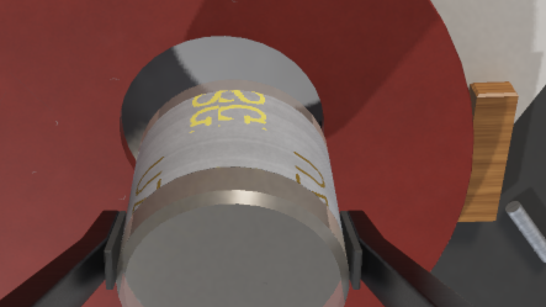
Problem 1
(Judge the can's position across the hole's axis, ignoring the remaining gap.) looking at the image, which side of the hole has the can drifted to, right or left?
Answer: right
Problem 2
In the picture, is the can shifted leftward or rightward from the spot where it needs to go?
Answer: It's shifted rightward.
